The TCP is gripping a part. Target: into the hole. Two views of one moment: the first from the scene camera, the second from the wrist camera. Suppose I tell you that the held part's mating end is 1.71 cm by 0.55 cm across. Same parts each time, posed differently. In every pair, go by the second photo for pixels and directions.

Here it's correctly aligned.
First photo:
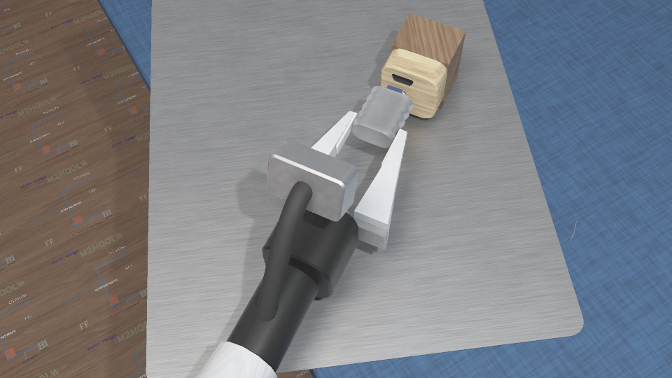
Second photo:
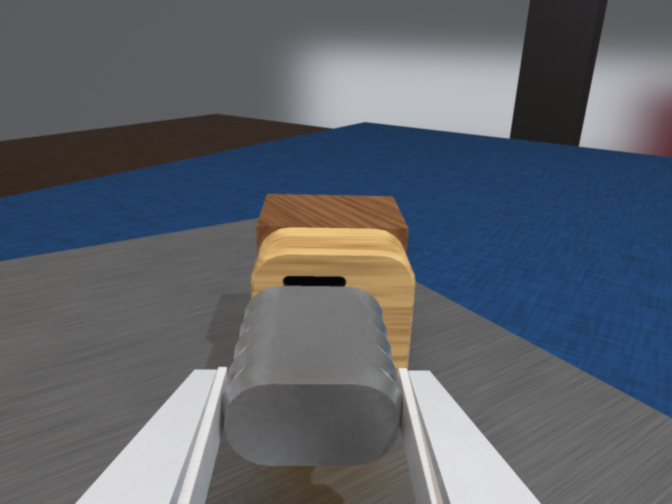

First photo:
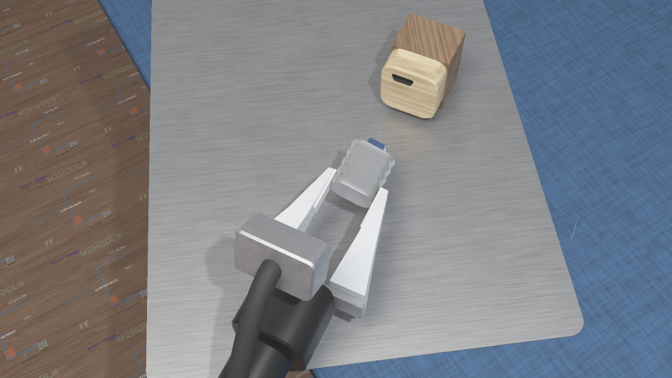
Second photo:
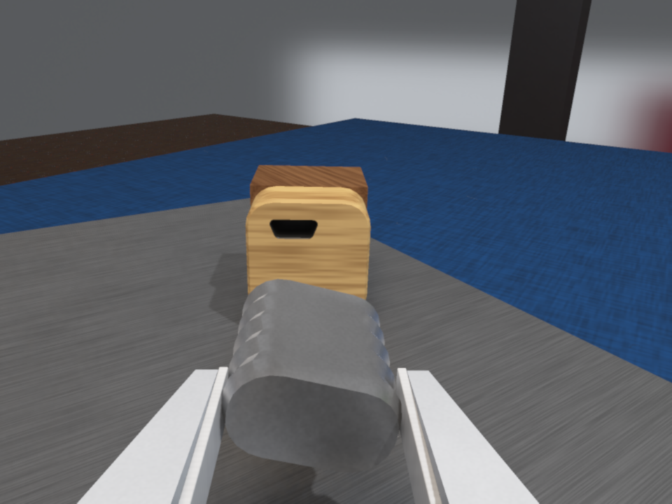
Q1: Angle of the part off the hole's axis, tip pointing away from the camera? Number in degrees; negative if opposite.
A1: 0
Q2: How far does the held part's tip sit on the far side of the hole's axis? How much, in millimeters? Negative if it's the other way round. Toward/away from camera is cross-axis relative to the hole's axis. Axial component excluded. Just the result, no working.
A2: -1
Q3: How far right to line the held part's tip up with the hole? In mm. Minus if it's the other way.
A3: -8
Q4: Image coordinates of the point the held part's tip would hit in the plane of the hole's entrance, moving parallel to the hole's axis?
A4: x=312, y=228

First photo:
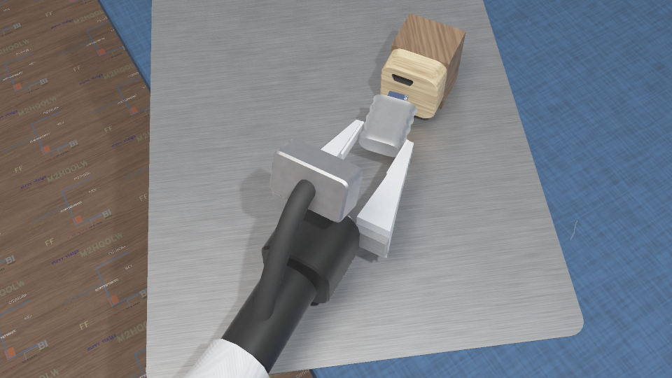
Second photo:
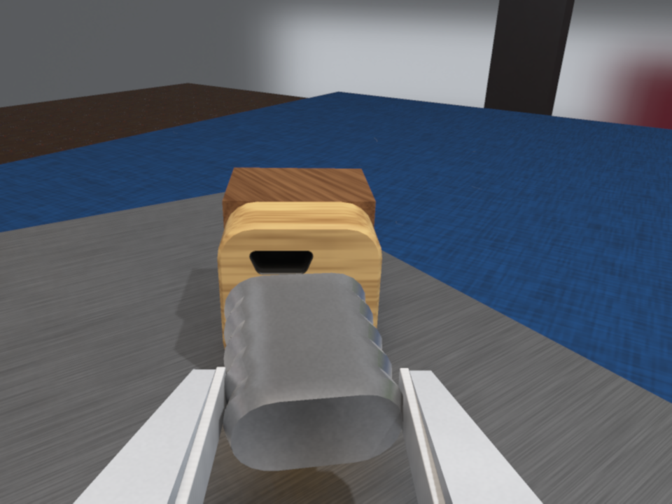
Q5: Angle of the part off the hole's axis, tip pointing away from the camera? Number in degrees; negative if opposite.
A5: -6
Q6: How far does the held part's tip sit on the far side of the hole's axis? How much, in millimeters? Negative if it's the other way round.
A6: 0
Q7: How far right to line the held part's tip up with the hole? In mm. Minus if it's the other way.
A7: -3
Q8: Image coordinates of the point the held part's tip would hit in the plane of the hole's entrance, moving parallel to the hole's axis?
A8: x=292, y=262

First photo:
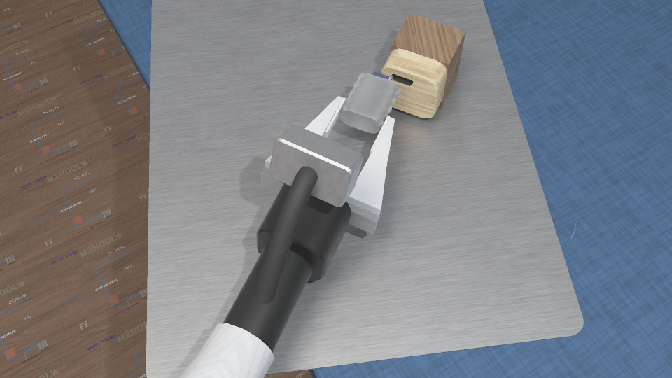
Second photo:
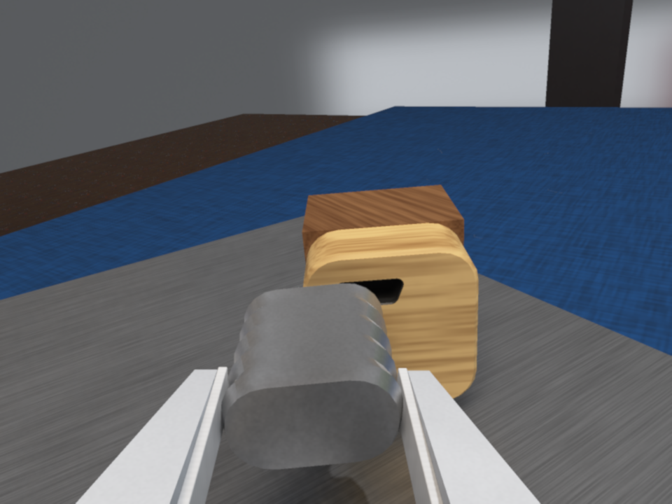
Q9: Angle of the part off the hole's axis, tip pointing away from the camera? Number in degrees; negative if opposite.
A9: +1
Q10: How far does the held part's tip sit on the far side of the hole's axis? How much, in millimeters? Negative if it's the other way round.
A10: +3
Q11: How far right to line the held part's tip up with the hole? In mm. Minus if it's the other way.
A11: +17
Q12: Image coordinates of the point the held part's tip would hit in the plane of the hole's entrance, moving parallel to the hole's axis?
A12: x=314, y=301

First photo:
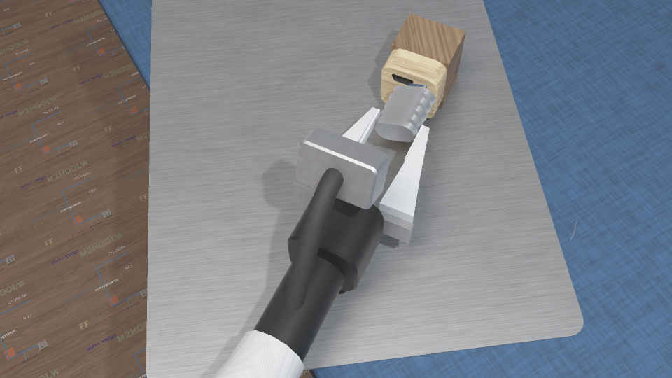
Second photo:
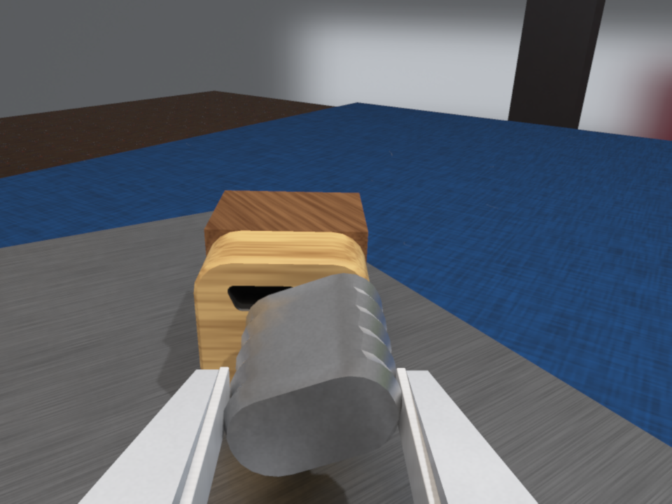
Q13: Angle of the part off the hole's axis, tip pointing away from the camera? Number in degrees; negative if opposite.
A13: 0
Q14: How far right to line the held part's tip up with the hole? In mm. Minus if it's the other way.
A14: -15
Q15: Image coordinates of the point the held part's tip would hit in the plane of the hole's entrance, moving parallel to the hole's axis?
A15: x=314, y=299

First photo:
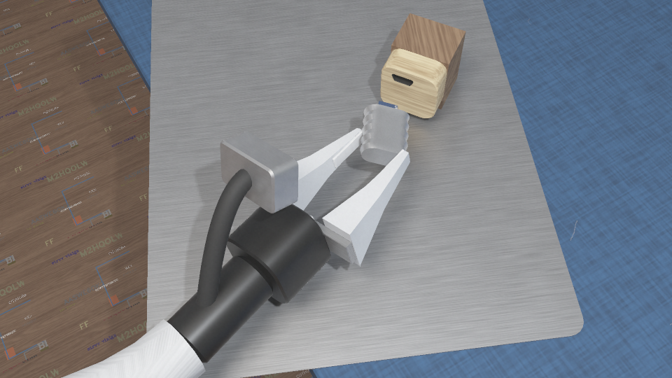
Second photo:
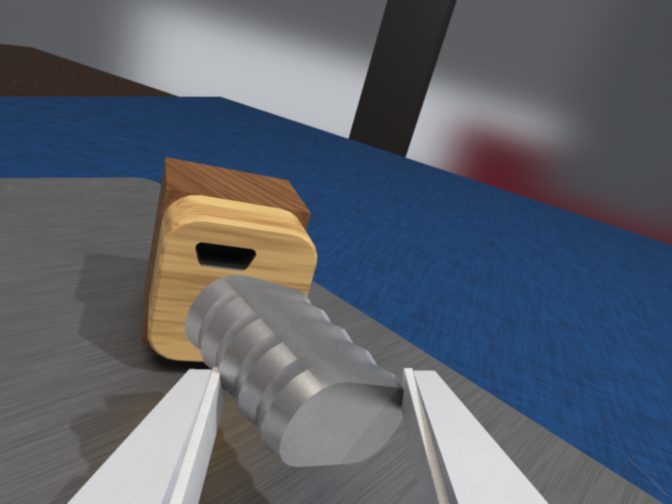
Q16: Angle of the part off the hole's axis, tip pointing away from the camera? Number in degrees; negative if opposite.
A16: -8
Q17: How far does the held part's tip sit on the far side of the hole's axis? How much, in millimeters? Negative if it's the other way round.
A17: -2
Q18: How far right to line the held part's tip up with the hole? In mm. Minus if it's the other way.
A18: 0
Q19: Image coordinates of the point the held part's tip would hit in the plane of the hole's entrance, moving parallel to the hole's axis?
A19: x=223, y=252
